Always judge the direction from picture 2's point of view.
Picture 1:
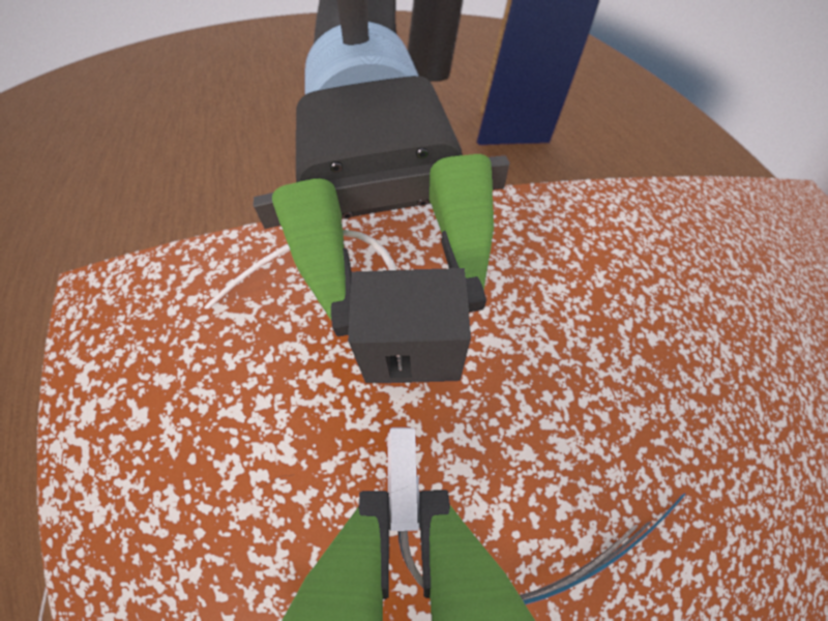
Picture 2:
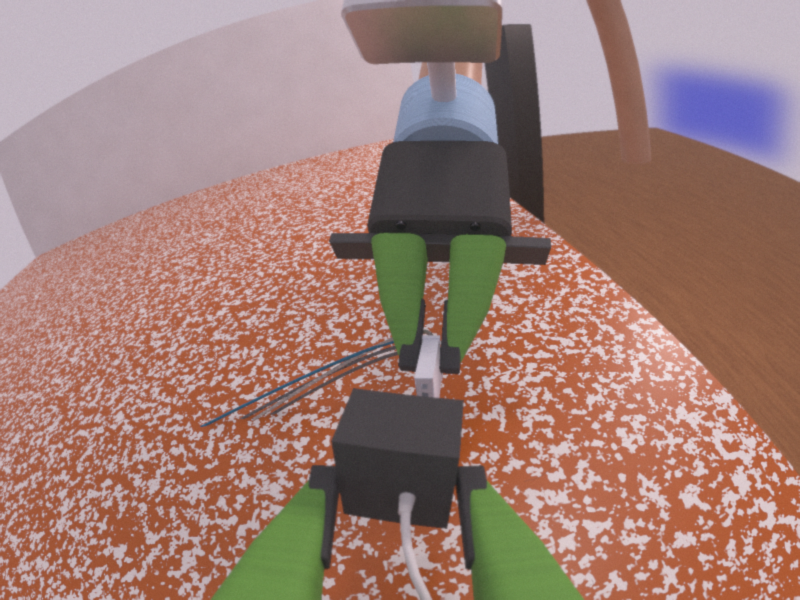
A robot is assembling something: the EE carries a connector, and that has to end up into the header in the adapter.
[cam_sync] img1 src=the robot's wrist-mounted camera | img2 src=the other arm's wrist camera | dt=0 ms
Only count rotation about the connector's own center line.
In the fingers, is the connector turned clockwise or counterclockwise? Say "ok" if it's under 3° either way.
Counterclockwise
